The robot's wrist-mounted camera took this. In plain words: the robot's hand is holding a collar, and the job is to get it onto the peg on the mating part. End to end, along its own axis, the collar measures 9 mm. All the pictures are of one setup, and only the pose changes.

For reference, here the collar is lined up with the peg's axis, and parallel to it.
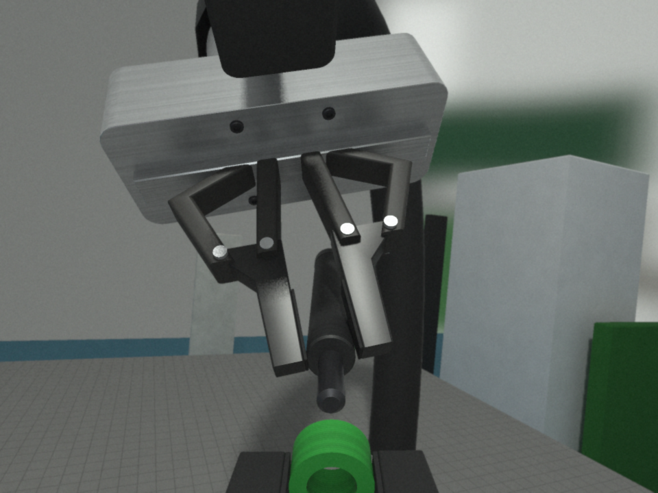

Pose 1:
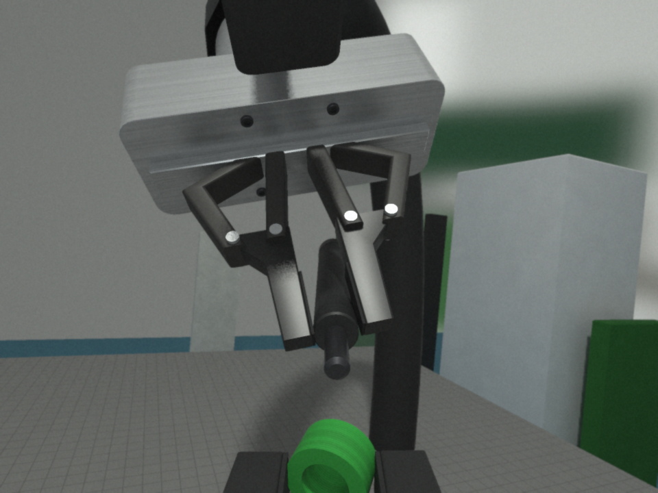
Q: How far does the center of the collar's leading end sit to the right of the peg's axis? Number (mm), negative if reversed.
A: -0.1
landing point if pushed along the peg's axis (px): (337, 378)
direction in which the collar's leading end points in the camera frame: [0.33, -0.24, 0.91]

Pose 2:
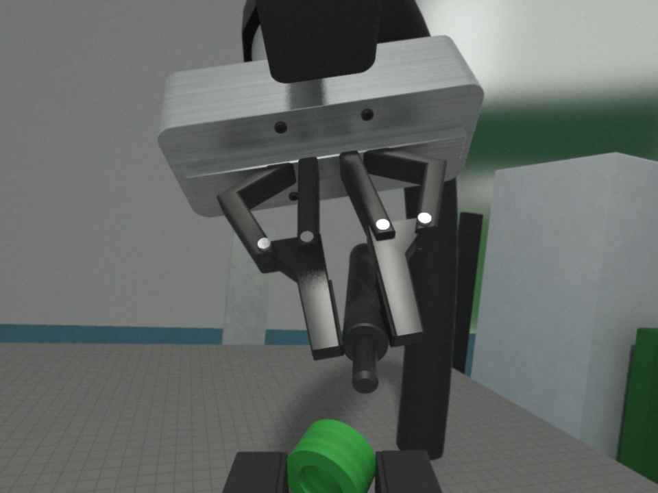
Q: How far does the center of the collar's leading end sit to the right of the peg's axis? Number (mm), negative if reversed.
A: -5.1
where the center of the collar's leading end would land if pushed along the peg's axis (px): (345, 380)
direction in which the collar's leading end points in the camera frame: [0.45, -0.30, 0.84]

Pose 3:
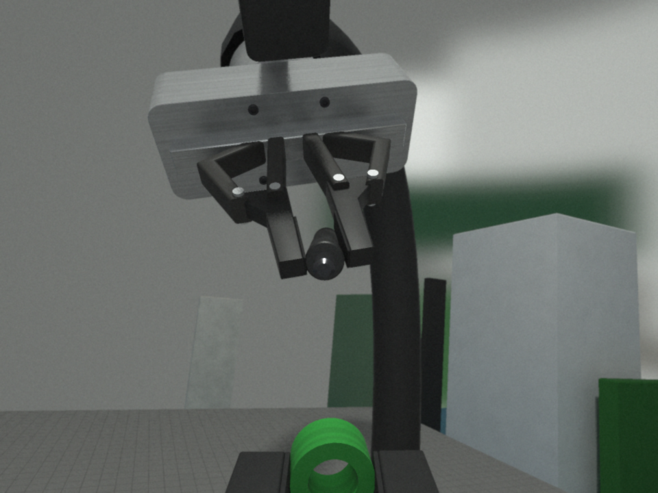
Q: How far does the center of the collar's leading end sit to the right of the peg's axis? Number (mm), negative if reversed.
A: 2.4
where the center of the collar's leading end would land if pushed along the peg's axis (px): (328, 365)
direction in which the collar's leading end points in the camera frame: [-0.09, -0.11, 0.99]

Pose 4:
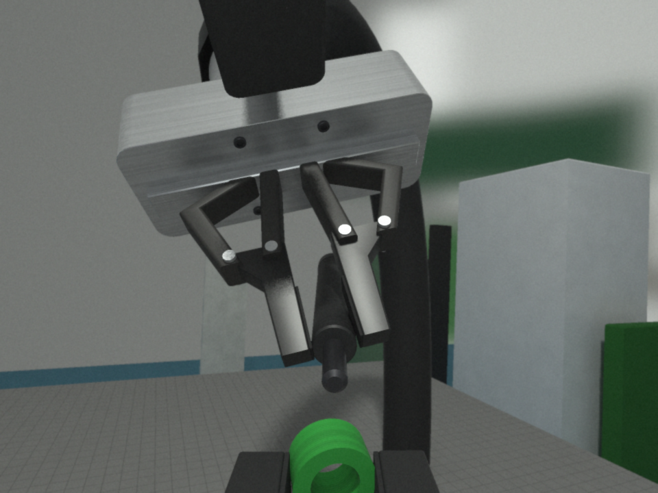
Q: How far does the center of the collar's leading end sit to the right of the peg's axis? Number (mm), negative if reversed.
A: -2.0
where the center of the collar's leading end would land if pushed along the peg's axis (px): (327, 383)
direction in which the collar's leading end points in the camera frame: [-0.19, -0.21, 0.96]
